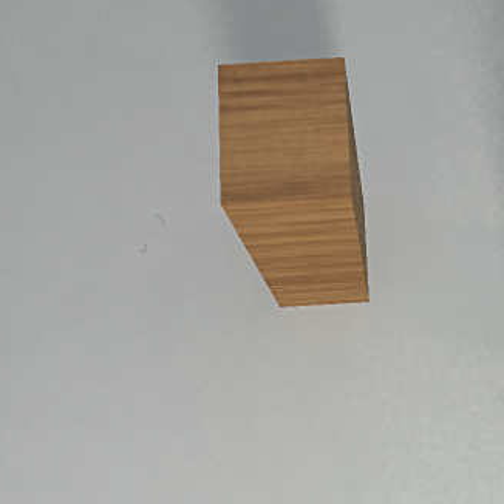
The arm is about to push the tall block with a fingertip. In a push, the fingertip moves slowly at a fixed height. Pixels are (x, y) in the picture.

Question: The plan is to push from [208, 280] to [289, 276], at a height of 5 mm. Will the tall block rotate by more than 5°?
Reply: Yes

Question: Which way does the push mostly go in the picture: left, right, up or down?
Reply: right
